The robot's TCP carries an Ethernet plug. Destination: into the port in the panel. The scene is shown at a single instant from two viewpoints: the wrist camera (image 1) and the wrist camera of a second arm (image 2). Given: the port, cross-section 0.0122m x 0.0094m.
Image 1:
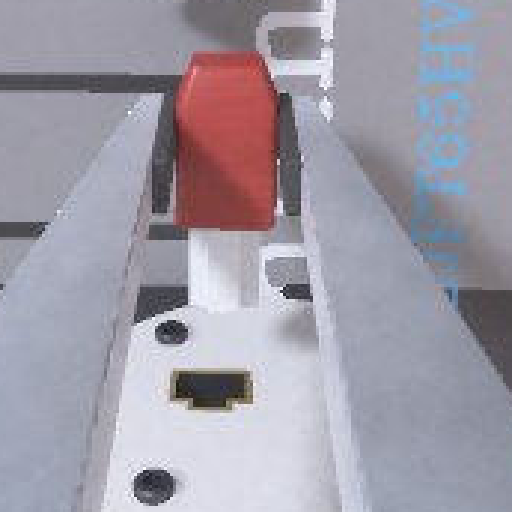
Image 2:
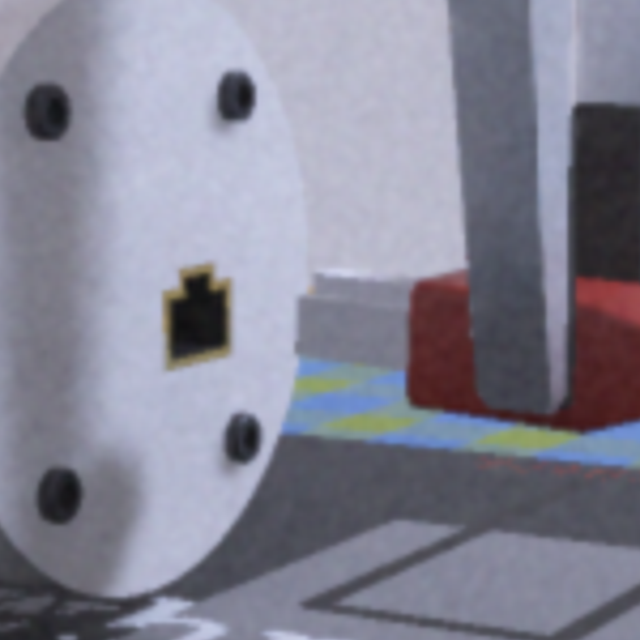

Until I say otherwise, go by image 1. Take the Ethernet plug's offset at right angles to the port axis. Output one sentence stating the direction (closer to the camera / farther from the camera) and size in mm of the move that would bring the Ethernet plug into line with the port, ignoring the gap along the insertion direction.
Move it 2 mm farther from the camera.
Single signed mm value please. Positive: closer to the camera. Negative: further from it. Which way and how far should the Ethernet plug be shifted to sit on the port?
-2
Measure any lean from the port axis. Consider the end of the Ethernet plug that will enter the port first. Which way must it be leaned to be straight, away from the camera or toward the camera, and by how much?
Away from the camera, 3°
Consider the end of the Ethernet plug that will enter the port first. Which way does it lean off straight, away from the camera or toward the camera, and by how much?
Toward the camera, 3°
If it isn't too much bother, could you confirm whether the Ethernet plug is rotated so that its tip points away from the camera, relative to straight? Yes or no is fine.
No
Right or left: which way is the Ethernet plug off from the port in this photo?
It's off to the right.
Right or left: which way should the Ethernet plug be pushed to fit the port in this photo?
It should be pushed to the left.
